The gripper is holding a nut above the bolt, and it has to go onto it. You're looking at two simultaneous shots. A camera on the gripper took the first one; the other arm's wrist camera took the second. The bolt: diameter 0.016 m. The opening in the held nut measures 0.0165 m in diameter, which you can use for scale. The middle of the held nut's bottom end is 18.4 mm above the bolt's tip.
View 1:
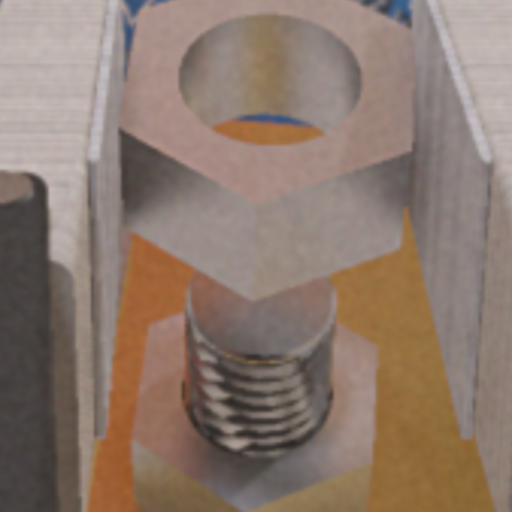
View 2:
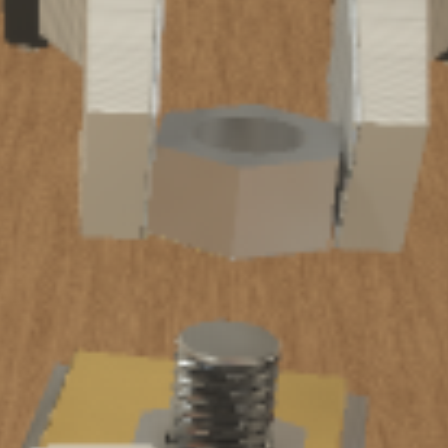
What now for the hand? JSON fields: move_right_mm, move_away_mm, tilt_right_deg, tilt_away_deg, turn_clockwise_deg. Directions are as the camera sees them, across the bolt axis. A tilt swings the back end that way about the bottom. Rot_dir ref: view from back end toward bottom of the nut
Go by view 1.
{"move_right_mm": 0.0, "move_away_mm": 0.0, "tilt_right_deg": 0, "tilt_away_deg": 0, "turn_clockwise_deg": 0}

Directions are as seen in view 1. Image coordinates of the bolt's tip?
(261, 296)

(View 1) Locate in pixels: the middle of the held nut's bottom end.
(266, 177)

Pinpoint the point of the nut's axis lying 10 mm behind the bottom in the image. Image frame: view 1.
(269, 105)

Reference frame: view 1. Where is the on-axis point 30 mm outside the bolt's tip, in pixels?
(269, 93)

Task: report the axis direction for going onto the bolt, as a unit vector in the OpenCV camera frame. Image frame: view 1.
[0.00, 0.73, 0.69]

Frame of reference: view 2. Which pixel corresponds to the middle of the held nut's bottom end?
(240, 224)

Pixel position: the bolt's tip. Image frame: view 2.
(229, 339)

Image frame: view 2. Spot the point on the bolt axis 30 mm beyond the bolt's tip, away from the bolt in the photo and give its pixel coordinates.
(248, 147)

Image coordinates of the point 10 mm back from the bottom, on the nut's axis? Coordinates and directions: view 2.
(247, 158)

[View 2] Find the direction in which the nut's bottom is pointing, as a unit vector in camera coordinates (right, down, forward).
[0.01, 0.88, 0.48]

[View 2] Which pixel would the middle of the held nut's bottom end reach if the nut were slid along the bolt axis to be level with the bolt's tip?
(229, 339)

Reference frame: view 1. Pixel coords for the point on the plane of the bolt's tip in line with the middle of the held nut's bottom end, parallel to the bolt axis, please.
(261, 295)

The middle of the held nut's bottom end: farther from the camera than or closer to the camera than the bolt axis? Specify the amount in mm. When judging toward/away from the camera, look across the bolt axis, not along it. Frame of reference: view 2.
0 mm

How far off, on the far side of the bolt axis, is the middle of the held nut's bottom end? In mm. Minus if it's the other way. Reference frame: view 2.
0
